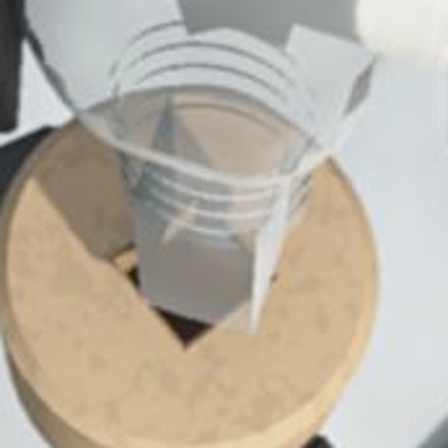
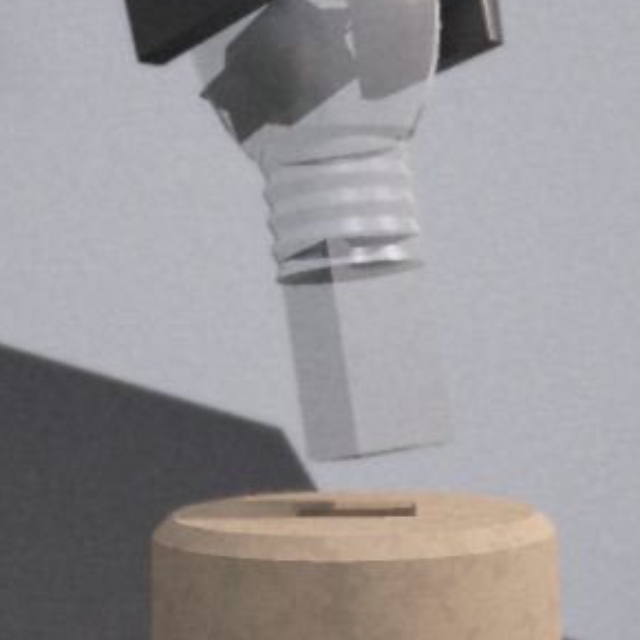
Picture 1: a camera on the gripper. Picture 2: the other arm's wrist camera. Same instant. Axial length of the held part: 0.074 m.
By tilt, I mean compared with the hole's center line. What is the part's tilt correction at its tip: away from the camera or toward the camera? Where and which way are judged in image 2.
The tip needs 2° away from the camera.

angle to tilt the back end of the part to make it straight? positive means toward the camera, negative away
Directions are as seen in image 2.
+2°

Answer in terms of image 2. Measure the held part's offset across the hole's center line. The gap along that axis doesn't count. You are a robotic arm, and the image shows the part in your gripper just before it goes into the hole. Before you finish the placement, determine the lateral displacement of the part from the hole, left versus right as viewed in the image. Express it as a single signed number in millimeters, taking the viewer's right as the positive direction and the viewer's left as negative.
+3 mm

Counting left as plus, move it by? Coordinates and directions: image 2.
3 mm

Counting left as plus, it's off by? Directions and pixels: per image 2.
-3 mm

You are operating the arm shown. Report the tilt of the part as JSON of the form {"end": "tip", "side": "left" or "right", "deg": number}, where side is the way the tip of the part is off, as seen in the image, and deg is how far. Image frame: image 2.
{"end": "tip", "side": "right", "deg": 8}

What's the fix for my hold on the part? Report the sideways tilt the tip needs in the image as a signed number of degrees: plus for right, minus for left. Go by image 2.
-8°

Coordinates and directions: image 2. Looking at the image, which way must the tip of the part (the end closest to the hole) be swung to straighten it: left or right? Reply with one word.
left
